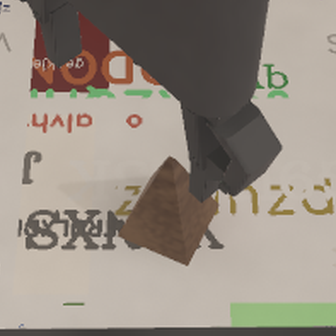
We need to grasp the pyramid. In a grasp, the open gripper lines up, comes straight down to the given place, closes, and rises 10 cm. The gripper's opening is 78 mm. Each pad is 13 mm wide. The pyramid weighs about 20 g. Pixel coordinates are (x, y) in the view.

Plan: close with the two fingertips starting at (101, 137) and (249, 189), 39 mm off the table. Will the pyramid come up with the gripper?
Yes.
